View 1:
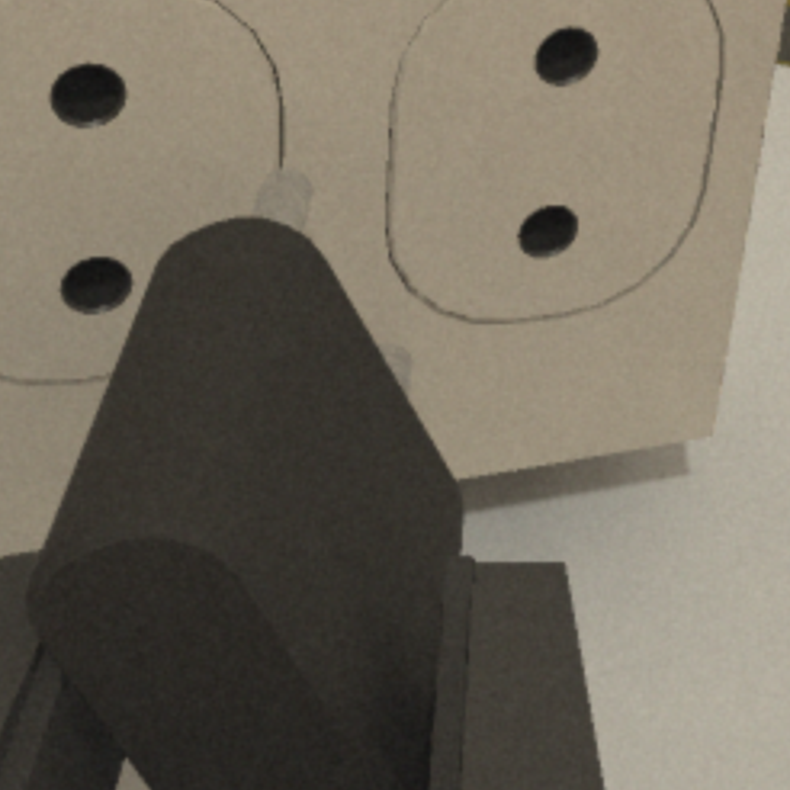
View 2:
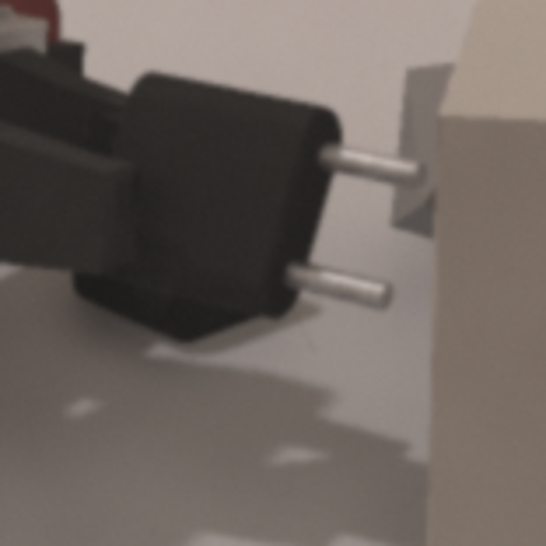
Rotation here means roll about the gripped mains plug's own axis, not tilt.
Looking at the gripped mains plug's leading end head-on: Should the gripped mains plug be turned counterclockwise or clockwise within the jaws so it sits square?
counterclockwise

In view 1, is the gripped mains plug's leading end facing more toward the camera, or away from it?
away

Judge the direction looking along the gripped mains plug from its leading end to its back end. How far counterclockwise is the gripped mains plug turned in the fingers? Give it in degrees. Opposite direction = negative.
-25
